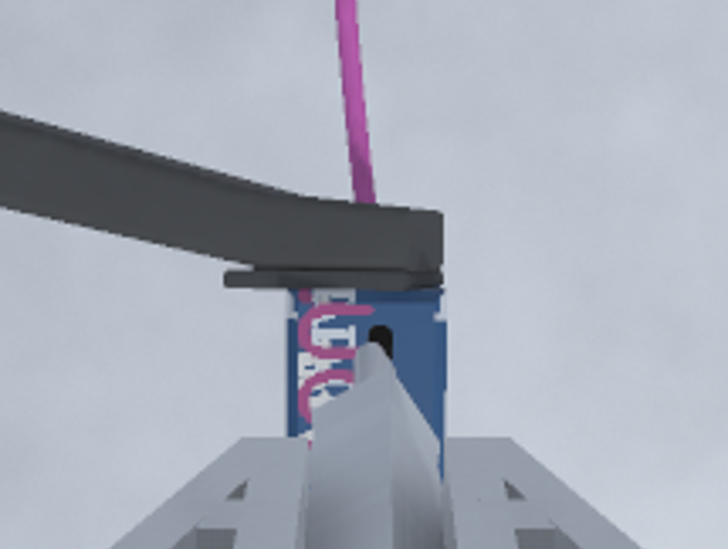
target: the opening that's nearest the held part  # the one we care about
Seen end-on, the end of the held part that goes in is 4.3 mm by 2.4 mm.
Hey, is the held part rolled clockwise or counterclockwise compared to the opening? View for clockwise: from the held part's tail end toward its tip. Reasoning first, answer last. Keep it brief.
Across its tip, its midline runs from (363, 370) to (388, 357)
Matched to the opening, that would run from (361, 364) to (390, 364)
So it's rolled about 32° counterclockwise
Answer: counterclockwise
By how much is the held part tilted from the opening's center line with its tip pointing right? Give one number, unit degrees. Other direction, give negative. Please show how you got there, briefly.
Tip at (375, 364)
20 mm back along its center line: (375, 472)
If it were straight, that would be at (373, 385)
The difference has a component of 1.9 px right
At about 13.76 px/mm, that's 1.9 / 13.76 = 0.1 mm
Its tail end leans asin(0.1 / 20) = 0° that way
Answer: 0
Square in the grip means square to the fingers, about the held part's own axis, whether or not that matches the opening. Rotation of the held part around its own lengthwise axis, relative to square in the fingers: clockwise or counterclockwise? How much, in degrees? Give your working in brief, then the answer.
Across its tip, its midline runs from (363, 370) to (388, 357)
Square in the fingers, that would run from (361, 364) to (390, 364)
So it's rolled about 31° counterclockwise
Answer: counterclockwise, 31 degrees
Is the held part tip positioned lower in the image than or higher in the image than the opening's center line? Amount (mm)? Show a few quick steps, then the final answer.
Tip at (375, 364), opening at (380, 344)
Gap along the axis ≈ 52.5 mm
Pushed straight in, it lands at (379, 329)
Its miss has a component of 14.9 px up in the image
Scale that way ≈ 8.41 px/mm
Offset = 14.9 / 8.41 = 1.8 mm
Answer: higher, 1.8 mm
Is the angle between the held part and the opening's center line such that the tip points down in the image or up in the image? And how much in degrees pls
up, 19 degrees
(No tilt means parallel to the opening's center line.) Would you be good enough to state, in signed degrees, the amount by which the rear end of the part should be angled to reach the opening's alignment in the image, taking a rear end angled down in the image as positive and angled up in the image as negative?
-19°
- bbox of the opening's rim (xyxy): [368, 325, 392, 363]
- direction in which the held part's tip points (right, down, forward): [0.00, -0.35, 0.94]
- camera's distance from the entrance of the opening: 18.5 cm
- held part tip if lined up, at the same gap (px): (377, 384)
